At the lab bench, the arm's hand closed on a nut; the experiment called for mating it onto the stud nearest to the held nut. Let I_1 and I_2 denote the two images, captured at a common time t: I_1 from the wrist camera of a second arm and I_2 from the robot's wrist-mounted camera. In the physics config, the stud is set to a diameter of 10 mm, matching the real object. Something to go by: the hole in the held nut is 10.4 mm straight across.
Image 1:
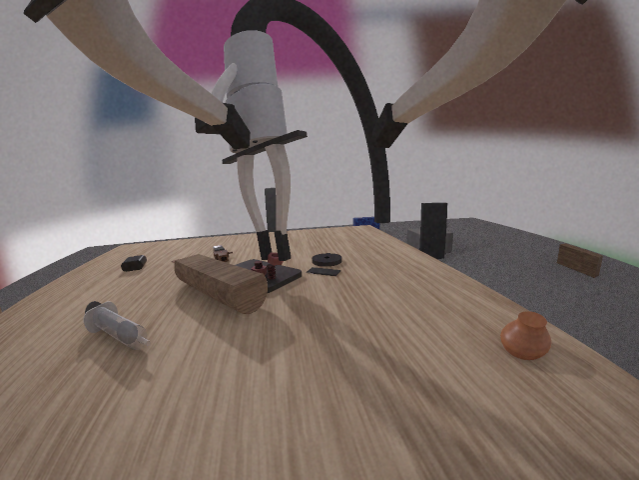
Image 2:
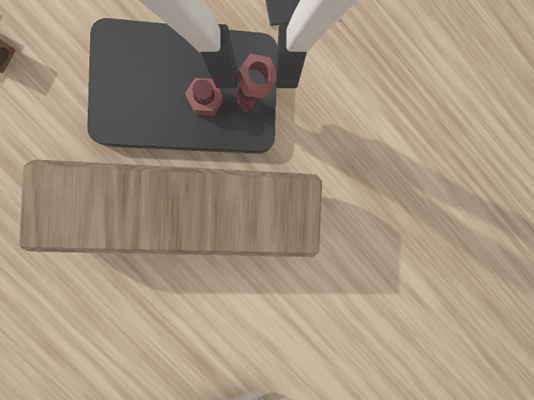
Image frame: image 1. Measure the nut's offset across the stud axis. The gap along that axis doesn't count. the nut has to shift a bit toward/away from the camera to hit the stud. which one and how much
toward, 1.2 mm
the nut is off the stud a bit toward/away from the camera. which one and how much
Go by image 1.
away, 1.2 mm
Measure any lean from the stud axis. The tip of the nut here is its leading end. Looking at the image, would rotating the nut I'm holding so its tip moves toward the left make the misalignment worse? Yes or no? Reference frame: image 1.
Yes
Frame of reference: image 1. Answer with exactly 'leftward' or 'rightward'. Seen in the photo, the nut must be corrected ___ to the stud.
leftward
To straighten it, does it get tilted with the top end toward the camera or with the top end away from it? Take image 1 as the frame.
Top away
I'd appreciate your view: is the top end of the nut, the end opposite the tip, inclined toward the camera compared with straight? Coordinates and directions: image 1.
Yes
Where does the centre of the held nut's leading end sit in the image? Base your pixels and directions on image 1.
(275, 262)
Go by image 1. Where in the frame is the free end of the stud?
(270, 265)
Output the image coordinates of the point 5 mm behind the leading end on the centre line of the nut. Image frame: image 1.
(275, 258)
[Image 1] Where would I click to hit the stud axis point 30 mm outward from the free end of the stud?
(268, 238)
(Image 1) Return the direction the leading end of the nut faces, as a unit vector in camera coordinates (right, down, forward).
[-0.11, 0.94, 0.32]
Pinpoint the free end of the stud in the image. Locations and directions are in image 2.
(247, 92)
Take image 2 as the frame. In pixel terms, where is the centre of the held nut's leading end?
(254, 80)
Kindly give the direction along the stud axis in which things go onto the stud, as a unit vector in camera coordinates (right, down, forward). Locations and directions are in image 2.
[-0.12, 0.00, 0.99]
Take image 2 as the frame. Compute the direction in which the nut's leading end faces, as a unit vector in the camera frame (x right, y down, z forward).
[-0.30, 0.01, 0.95]
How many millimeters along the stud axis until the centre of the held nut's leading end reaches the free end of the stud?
2.3 mm
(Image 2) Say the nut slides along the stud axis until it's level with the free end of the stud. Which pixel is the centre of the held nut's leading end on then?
(254, 82)
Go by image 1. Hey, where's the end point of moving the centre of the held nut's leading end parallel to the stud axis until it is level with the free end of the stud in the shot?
(275, 264)
